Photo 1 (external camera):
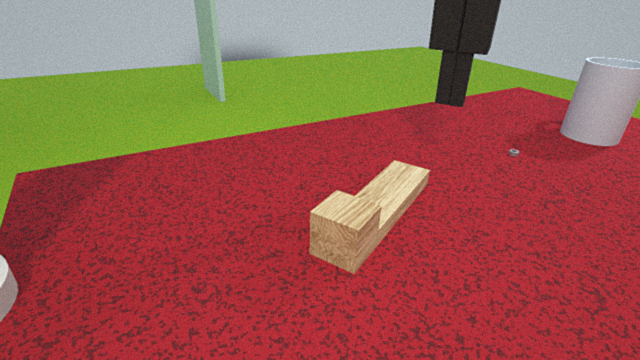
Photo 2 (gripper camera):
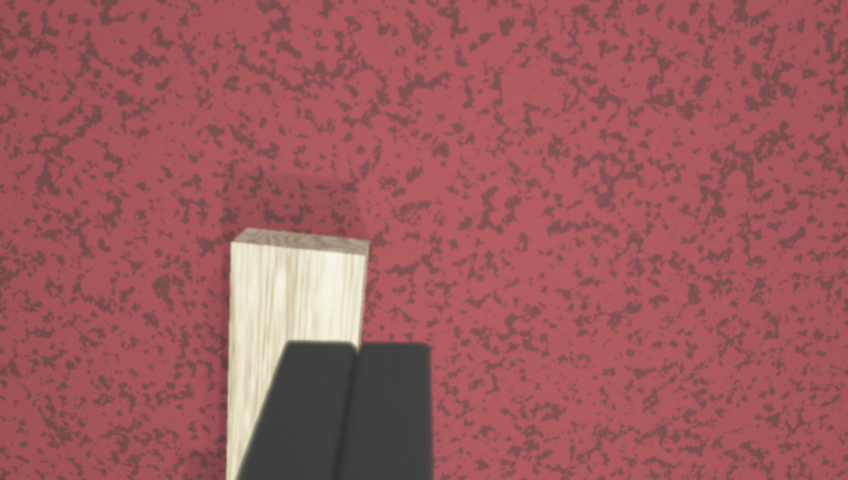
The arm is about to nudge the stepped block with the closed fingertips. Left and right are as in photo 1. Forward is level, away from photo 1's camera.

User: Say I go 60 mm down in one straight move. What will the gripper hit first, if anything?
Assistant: Nothing
